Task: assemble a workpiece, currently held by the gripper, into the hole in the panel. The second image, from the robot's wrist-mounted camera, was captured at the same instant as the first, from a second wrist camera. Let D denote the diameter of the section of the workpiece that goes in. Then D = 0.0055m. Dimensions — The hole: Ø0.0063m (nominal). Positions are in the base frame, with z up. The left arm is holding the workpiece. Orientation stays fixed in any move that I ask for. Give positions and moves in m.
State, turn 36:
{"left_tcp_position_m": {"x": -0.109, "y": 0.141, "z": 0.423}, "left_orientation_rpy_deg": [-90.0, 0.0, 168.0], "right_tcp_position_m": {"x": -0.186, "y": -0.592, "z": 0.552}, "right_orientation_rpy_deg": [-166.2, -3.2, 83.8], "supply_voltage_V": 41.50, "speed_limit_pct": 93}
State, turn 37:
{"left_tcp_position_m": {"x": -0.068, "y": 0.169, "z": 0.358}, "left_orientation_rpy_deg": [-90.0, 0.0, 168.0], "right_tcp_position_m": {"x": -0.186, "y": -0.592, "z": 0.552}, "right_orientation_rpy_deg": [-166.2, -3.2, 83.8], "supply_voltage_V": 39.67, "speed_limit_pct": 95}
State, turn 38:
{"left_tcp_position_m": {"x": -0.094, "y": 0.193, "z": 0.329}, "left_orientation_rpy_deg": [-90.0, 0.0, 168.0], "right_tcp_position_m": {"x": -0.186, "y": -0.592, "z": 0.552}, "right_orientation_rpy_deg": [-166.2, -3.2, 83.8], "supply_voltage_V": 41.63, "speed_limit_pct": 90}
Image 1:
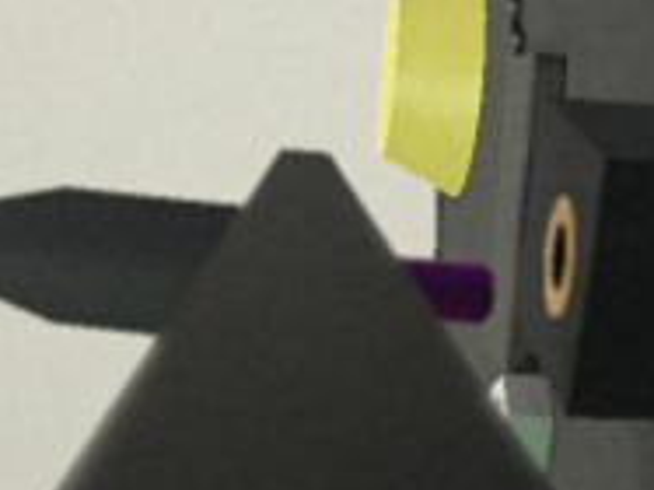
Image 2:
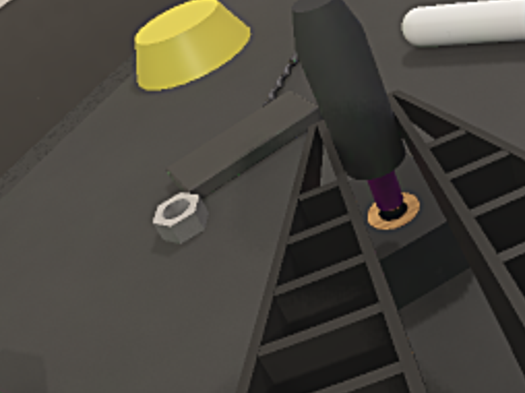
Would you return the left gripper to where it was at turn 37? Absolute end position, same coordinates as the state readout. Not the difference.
{"x": -0.068, "y": 0.169, "z": 0.358}

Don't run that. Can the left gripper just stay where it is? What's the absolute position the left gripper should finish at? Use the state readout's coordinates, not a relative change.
{"x": -0.094, "y": 0.193, "z": 0.329}
